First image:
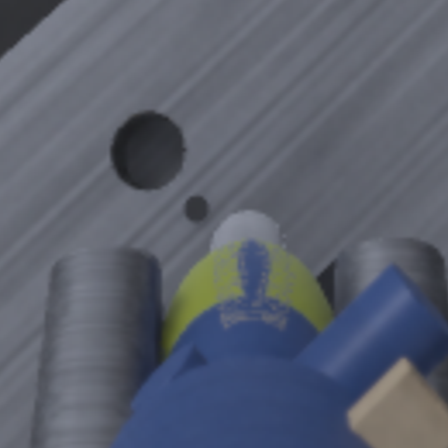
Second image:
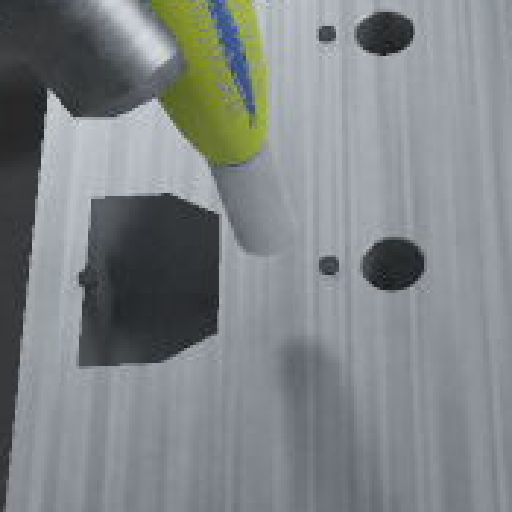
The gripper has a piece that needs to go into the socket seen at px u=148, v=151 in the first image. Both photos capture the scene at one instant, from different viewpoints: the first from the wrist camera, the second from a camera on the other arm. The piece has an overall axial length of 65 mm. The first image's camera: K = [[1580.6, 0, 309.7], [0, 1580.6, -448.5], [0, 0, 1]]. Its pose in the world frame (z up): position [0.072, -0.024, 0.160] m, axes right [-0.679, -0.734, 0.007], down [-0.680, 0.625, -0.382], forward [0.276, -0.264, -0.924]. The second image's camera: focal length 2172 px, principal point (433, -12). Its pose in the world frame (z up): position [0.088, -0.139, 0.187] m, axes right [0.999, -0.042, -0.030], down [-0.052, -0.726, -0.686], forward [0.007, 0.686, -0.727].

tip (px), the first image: (248, 249)
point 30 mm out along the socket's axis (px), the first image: (108, 136)
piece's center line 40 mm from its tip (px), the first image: (250, 430)
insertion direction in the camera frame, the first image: [-0.01, 0.38, 0.92]
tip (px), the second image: (267, 233)
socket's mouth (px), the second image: (392, 263)
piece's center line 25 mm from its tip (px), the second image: (194, 34)
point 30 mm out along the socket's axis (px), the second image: (377, 51)
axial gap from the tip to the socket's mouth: 7 mm
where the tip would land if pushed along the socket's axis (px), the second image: (274, 281)
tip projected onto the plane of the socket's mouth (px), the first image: (250, 247)
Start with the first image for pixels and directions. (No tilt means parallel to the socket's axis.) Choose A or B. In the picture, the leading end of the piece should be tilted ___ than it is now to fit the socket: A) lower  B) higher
A
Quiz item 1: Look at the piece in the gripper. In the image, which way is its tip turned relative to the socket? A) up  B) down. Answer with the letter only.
A
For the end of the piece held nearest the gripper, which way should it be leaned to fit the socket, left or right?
left
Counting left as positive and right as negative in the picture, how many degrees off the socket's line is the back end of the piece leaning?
-2°
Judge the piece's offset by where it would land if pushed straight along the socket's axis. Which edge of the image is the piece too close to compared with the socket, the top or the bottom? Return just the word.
bottom
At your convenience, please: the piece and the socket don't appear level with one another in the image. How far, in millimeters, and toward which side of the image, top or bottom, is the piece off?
Toward the bottom, 7 mm
